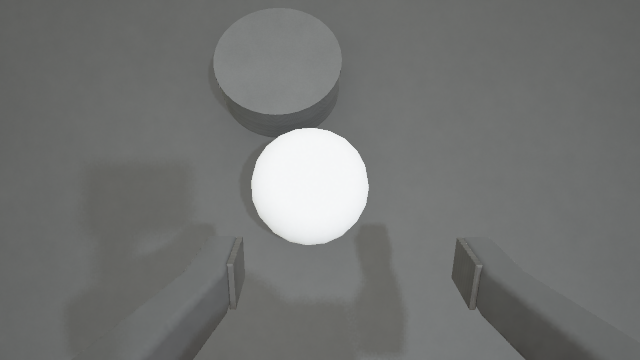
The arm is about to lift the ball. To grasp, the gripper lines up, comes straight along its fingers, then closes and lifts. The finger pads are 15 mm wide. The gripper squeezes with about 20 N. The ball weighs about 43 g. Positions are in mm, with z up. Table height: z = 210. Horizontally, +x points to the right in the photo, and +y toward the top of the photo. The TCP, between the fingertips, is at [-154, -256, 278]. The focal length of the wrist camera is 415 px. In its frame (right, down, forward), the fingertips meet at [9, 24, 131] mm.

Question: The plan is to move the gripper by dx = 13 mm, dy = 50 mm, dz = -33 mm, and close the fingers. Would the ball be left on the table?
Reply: Yes

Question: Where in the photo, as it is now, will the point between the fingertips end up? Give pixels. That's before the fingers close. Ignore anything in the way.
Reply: [369, 154]

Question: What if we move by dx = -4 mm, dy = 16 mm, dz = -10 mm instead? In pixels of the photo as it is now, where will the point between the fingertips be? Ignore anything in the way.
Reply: [333, 216]

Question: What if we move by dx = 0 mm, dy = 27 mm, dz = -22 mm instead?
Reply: [342, 197]
